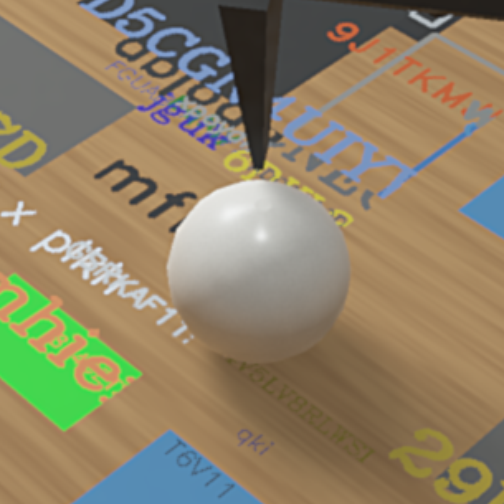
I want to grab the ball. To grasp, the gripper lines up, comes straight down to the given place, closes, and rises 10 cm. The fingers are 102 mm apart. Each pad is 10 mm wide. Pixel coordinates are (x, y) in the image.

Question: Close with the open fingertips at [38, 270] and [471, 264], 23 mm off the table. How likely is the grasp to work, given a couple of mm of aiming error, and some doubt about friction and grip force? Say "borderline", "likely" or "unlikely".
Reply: likely
